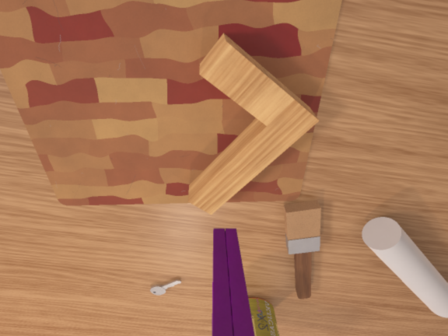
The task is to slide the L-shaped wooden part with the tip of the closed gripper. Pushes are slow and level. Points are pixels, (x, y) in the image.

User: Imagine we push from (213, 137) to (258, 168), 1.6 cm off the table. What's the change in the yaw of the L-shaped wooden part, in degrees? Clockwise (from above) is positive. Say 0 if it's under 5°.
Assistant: -25
